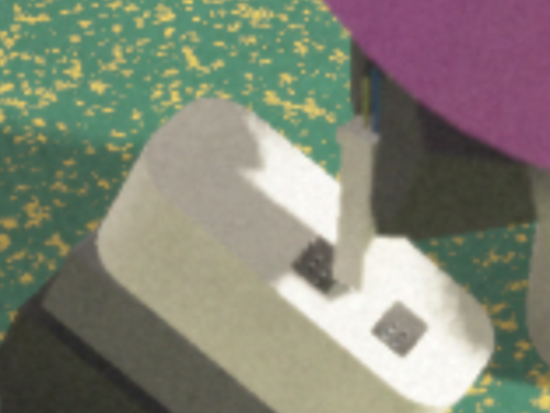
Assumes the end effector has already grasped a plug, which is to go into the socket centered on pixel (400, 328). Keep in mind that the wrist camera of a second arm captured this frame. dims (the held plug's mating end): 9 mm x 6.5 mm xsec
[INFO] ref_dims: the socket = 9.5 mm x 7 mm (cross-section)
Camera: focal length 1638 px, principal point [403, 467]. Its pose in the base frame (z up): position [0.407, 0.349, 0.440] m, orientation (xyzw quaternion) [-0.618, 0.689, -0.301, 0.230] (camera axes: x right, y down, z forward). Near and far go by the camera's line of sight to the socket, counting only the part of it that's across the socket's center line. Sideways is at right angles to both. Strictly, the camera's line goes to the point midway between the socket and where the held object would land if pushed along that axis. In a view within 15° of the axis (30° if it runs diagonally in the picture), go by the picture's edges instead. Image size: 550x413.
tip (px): [367, 277]
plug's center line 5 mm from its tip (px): [369, 248]
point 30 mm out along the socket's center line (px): [498, 215]
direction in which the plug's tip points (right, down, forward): [-0.09, 0.80, 0.59]
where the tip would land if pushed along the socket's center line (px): [357, 289]
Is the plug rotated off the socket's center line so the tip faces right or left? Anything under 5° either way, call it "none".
right
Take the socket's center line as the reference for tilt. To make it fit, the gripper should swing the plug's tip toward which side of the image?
Left
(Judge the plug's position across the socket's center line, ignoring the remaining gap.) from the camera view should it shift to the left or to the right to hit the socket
to the right
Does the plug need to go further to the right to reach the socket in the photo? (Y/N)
Y
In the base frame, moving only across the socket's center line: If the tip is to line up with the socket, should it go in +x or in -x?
-x
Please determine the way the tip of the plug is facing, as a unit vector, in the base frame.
[-0.15, 0.05, -0.99]
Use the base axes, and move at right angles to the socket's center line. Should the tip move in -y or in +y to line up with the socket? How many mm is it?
6 mm -y
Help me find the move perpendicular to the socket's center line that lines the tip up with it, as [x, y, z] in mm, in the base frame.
[-5.0, -6.1, -4.0]
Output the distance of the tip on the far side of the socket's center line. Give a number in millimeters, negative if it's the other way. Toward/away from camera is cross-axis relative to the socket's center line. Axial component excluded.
+1
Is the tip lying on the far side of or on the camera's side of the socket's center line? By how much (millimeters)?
1 mm to the far side
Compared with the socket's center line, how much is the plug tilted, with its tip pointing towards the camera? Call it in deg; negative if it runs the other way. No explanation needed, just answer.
+10
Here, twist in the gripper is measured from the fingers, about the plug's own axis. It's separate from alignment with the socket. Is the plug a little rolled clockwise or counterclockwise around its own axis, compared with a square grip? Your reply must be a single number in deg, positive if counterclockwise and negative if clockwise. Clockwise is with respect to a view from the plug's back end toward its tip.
+33
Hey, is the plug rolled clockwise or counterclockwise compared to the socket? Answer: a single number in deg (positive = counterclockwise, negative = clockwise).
-20
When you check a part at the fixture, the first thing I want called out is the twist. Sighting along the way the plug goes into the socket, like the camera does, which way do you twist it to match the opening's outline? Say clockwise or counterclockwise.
counterclockwise
